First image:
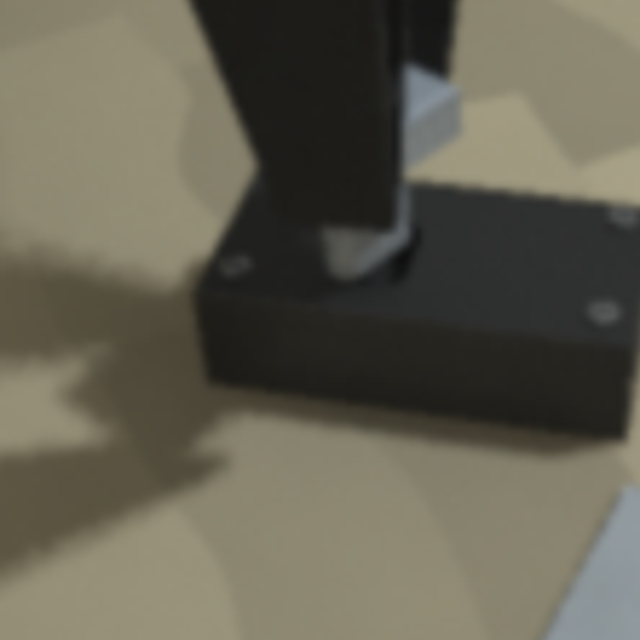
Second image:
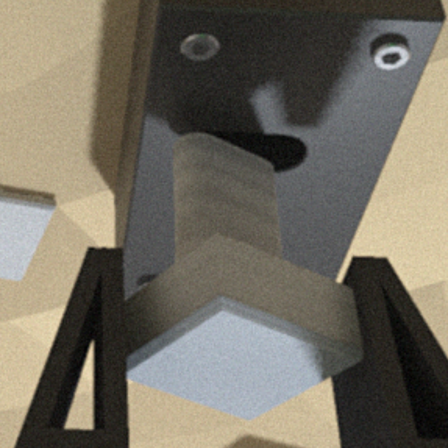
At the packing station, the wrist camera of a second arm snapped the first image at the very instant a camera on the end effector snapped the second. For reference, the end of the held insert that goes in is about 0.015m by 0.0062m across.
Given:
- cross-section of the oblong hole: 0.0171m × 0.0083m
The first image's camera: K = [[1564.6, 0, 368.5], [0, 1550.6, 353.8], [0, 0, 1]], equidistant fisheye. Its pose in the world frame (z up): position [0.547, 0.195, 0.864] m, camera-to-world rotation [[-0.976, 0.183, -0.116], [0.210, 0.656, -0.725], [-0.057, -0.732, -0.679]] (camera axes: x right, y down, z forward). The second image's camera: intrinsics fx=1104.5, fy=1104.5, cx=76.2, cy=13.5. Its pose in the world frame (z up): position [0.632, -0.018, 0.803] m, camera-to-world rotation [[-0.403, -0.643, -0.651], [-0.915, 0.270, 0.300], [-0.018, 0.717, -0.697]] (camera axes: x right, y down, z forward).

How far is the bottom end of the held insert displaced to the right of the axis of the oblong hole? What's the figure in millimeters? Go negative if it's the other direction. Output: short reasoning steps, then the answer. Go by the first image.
Tip at (368,249), oblong hole at (386,252)
Gap along the axis ≈ 2.8 mm
Pushed straight in, it lands at (369,263)
Its miss has a component of 18.3 px to the left
Scale that way ≈ 6.53 px/mm
Offset = 18.3 / 6.53 = 2.8 mm
Final answer: -2.8
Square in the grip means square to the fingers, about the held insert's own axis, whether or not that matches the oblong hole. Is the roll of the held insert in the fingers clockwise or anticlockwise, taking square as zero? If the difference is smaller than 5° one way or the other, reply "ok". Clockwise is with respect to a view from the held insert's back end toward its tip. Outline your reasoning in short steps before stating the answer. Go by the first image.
Across its tip, its midline runs from (333,274) to (401,225)
Square in the fingers, that would run from (355,281) to (380,219)
So it's rolled about 30° clockwise
Final answer: Clockwise
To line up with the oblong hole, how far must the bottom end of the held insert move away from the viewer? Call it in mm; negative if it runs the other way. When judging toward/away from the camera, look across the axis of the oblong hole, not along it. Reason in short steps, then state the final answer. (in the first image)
The first image: tip at (368,249), oblong hole at (386,252)
The second image: tip at (223,159), oblong hole at (243,152)
Let g be the gap along the axis, d the offset away from the first image's camera, and s the offset to the right in the first image
s ≈ -2.8 mm
In the first image it looks 0.6 mm out along the axis: 0.78 g + 0.63 d = 0.6
In the second image it looks -2.6 mm across the axis (right is positive): 1.0 d + 0.07 s = -2.6
Solving: g = 2.7 mm, d = -2.4 mm
Final answer: 2.4
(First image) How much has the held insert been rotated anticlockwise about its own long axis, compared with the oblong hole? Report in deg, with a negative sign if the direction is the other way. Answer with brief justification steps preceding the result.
Across its tip, its midline runs from (333,274) to (401,225)
Matched to the oblong hole, that would run from (355,281) to (380,219)
So it's rolled about 30° clockwise
Final answer: -30
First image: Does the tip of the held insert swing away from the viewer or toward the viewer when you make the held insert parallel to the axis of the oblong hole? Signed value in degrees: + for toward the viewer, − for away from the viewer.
1
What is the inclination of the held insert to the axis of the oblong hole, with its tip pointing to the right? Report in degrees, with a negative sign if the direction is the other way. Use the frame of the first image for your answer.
0
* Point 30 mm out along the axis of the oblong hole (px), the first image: (376,90)
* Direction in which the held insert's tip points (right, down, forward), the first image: [0.06, 0.72, 0.70]
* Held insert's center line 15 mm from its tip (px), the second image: (230,258)
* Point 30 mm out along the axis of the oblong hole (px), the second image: (265,361)
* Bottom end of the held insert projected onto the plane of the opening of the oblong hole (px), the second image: (222,142)
